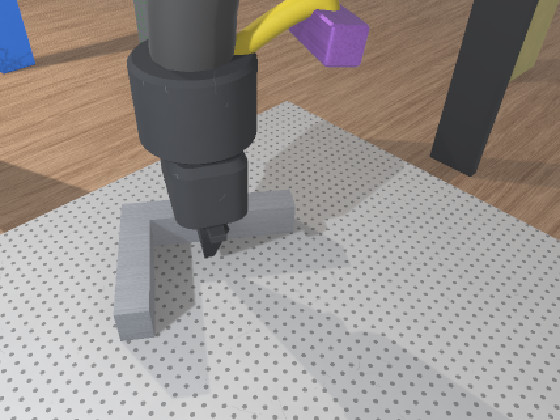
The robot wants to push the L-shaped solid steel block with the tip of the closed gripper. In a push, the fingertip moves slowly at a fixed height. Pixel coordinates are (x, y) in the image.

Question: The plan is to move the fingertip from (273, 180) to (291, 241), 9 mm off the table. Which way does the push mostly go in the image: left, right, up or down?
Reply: down

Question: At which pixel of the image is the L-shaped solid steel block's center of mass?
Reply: (183, 239)

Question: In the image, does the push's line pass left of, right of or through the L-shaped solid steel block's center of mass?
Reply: Right of it

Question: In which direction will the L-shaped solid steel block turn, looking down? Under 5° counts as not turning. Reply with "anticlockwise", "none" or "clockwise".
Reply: clockwise
